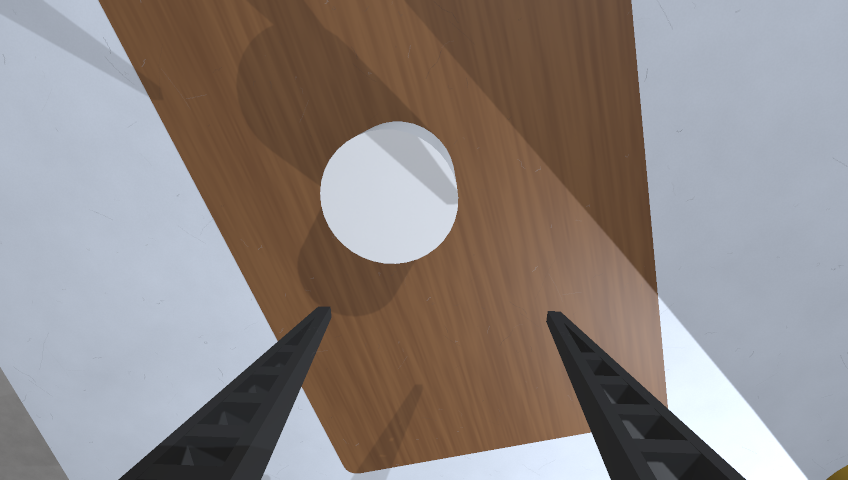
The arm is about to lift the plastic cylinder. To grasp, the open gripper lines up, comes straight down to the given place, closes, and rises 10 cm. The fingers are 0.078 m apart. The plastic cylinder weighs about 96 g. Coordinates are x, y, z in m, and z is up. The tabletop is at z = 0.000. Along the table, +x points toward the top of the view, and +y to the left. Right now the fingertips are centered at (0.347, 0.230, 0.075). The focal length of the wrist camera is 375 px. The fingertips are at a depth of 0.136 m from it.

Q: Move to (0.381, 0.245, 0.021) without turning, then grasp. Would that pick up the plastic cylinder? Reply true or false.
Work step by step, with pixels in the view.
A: Open fingertips: (324, 185) and (492, 186)
Their height above the table: 0.021 m
Way in: clear.
The fingers overlap it by 0.020 m from their tips.
Width at the pads: 0.057 m
Once gripped, the pads press on it head-on.
Weight: about 96 g
Center of mass: (394, 189), 0.002 m horizontally from the middle of where it's gripped
The pads can hold that.
Answer: true
